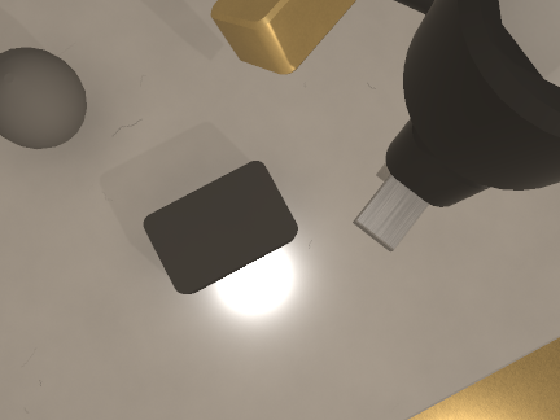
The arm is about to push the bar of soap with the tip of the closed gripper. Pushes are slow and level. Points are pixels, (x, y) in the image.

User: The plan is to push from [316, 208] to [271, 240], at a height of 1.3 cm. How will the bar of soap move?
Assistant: It slides, and turns clockwise by about 15° (seen from above).
